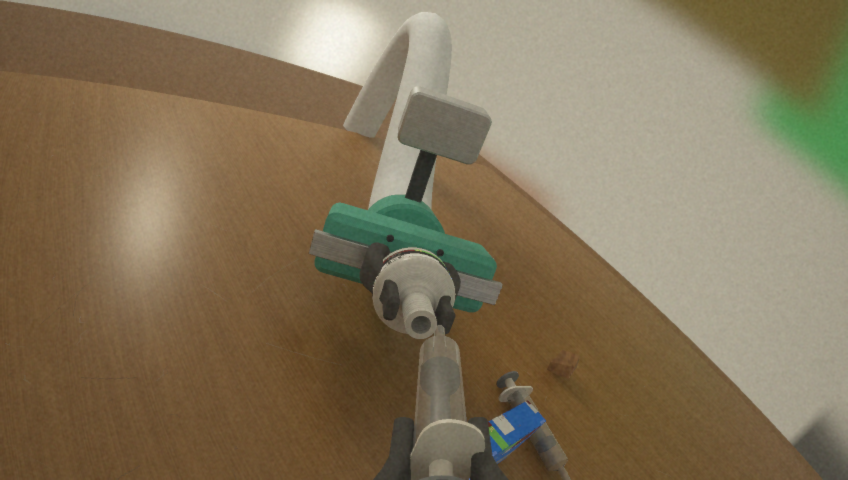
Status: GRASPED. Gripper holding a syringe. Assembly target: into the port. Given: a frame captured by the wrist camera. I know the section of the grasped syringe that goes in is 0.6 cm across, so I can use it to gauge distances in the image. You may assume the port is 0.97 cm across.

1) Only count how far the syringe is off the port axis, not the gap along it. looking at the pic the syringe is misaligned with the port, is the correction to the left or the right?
to the left
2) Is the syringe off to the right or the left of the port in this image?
The right
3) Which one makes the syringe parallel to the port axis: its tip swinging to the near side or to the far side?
near side
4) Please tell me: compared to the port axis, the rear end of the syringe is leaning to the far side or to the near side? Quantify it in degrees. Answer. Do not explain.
4° to the near side
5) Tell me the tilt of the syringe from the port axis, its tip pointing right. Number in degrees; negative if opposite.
7
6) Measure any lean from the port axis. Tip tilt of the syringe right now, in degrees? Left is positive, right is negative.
-7°
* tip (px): (439, 329)
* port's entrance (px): (421, 324)
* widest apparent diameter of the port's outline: 20 px
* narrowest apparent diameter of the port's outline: 18 px
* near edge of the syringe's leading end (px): (438, 324)
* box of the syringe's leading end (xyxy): [434, 324, 444, 334]
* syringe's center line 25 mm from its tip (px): (439, 354)
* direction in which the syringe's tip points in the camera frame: [0.03, -0.23, 0.97]
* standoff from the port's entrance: 6.7 mm
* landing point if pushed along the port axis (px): (437, 323)
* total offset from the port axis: 7.8 mm
